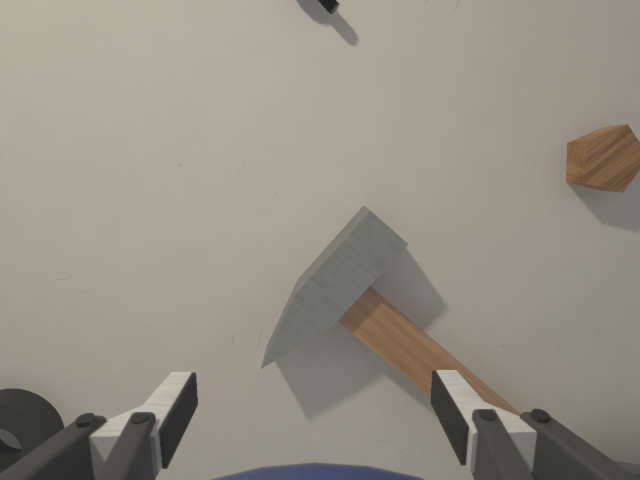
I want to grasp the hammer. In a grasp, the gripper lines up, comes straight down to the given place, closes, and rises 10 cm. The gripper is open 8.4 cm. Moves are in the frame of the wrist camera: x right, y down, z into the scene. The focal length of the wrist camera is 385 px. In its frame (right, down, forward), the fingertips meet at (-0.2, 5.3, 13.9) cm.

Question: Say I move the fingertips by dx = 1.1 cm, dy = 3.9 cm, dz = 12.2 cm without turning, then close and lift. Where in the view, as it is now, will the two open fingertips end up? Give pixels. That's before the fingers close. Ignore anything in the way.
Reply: (271, 376) and (395, 375)

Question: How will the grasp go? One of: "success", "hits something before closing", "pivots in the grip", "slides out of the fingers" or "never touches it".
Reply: hits something before closing

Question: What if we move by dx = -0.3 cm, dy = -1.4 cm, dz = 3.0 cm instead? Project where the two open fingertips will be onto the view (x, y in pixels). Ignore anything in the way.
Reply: (211, 328) and (403, 327)
